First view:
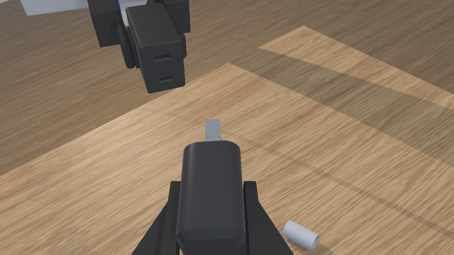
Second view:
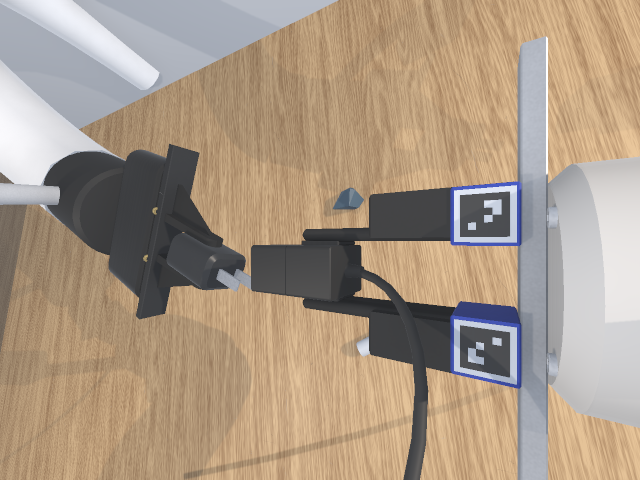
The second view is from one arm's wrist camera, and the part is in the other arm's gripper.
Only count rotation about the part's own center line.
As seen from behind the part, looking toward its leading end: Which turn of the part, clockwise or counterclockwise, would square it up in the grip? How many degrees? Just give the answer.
clockwise, 6°
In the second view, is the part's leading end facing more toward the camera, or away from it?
toward
